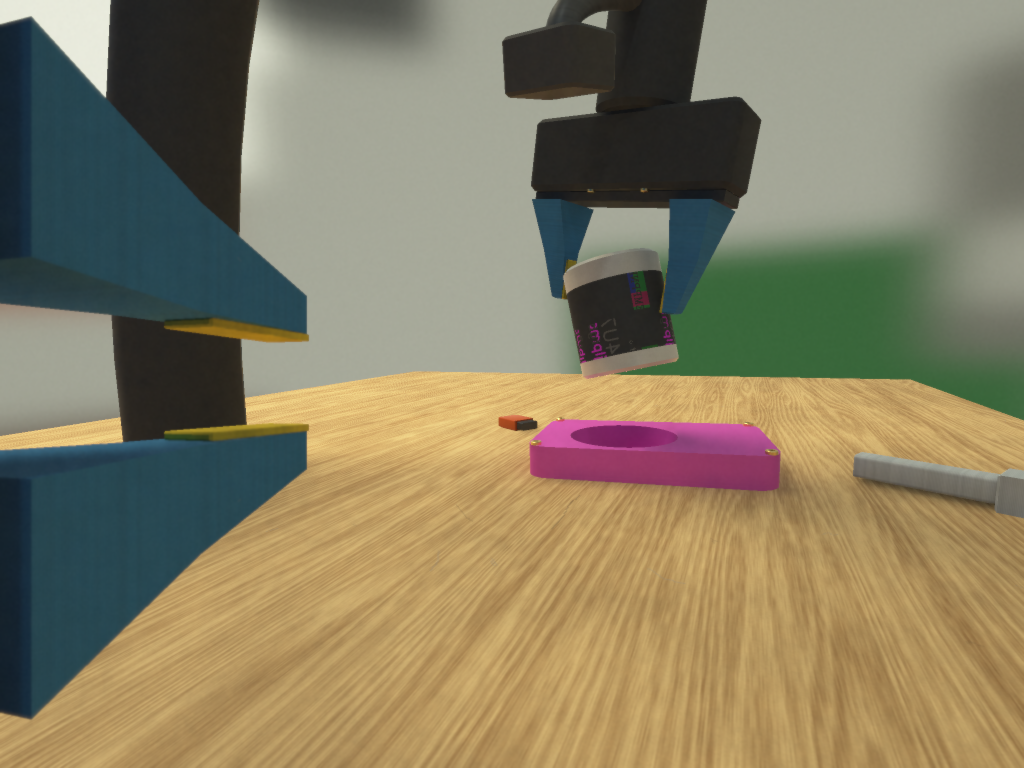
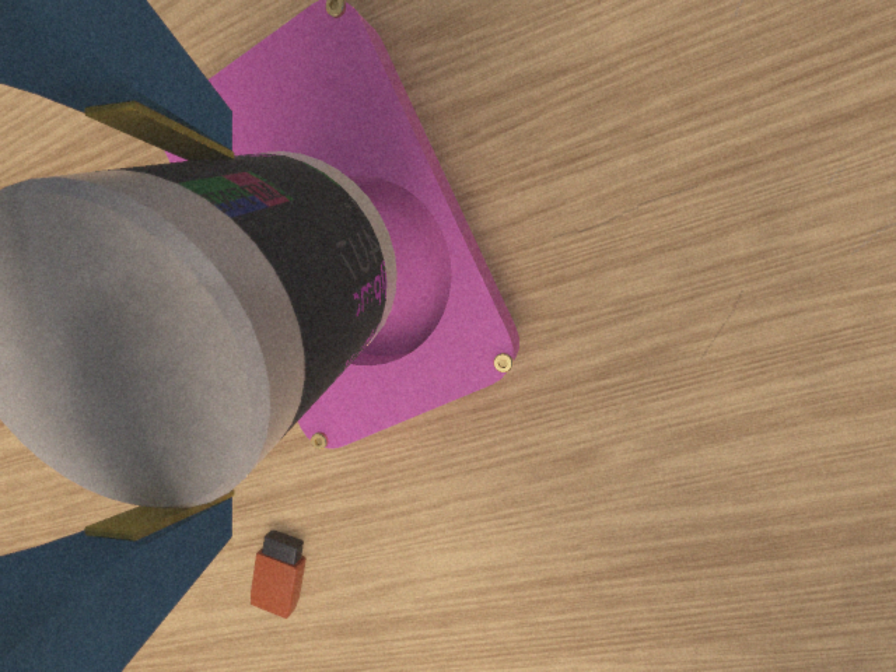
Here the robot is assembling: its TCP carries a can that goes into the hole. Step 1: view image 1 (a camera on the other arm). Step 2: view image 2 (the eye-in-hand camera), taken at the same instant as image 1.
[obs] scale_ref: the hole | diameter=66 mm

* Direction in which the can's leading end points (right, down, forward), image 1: [0.19, 0.98, 0.00]
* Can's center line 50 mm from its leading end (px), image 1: x=614, y=290
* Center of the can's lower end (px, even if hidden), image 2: x=297, y=263
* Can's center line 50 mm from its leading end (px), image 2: x=170, y=329
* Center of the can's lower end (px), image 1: x=630, y=370
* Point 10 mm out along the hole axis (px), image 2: x=347, y=274
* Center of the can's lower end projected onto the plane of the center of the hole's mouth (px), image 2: x=358, y=259

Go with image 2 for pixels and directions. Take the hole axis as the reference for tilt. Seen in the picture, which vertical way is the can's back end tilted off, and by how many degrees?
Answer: Down, 12°
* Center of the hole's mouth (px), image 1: x=623, y=435

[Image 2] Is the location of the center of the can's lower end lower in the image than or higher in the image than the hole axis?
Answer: Higher

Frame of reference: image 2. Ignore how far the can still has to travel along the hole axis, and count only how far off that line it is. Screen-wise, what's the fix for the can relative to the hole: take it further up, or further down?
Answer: Take it further down on the screen.
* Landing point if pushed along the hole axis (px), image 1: x=630, y=436
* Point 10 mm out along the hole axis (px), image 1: x=623, y=419
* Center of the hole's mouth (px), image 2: x=359, y=273
